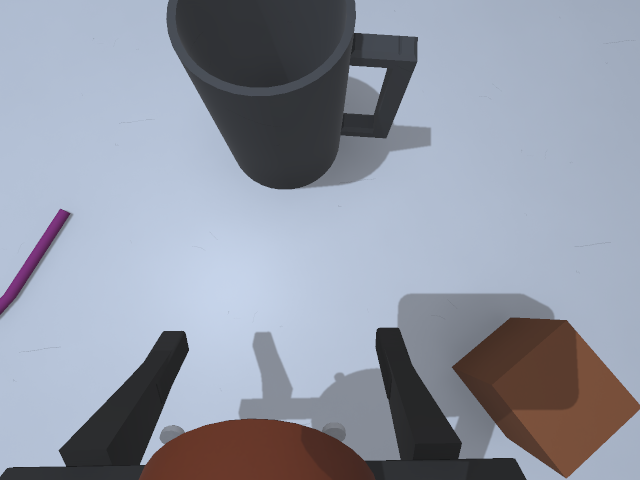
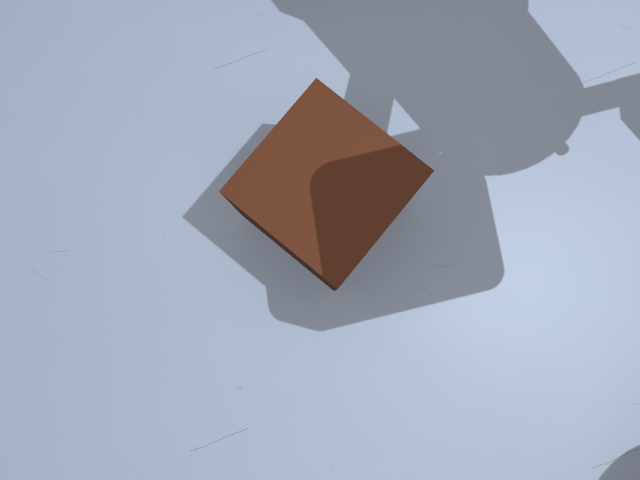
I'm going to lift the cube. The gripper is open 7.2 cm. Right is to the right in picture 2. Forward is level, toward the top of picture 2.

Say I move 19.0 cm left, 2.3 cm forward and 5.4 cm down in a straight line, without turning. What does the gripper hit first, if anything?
The cube
